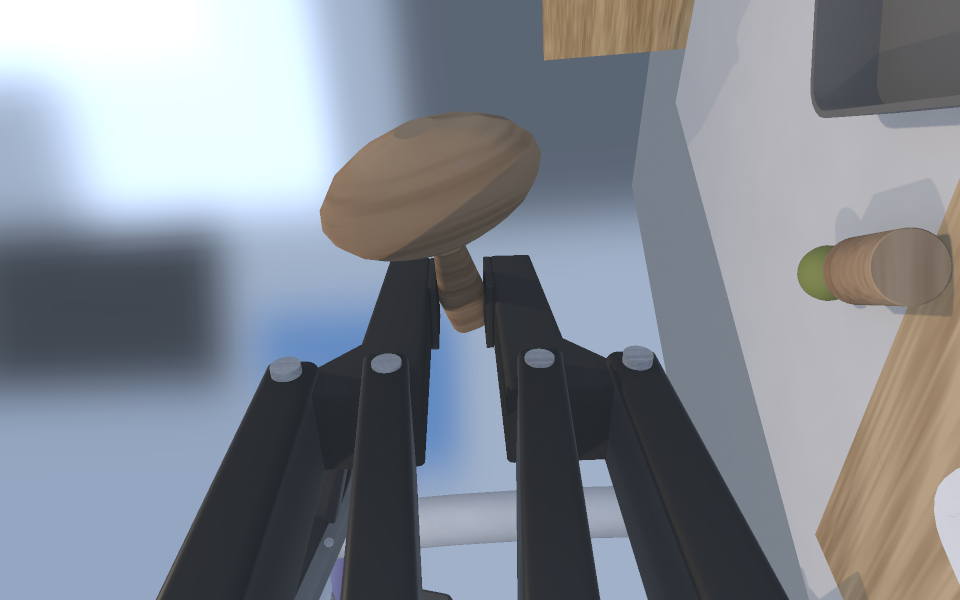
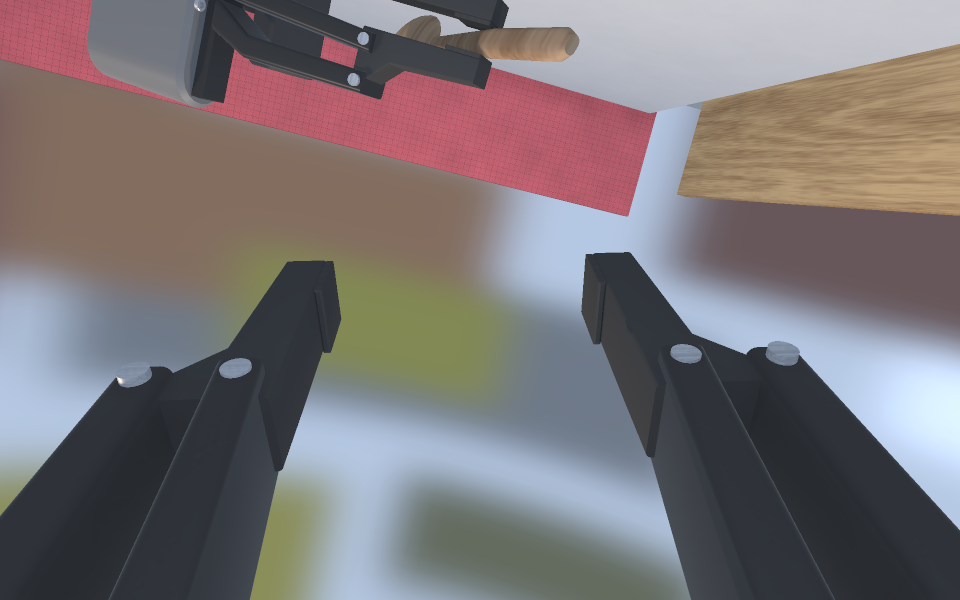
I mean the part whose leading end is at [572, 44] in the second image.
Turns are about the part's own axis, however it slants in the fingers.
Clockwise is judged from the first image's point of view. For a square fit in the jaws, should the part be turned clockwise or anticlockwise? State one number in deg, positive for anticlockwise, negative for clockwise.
-18

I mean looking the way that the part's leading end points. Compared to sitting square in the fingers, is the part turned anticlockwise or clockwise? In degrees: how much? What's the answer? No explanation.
Anticlockwise, 18°

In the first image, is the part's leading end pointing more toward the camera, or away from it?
Away

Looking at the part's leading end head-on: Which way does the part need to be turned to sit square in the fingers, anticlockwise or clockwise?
Anticlockwise
